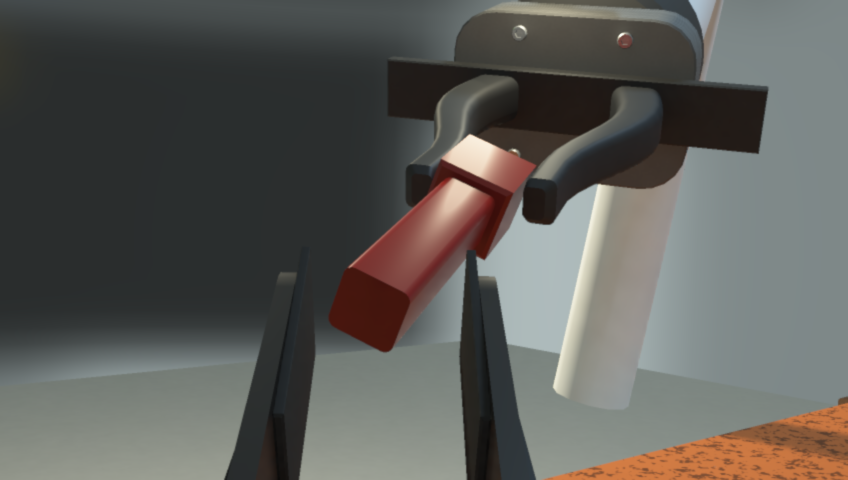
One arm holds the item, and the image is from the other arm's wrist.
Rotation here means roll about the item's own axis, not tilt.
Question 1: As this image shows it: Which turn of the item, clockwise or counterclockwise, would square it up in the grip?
Counterclockwise
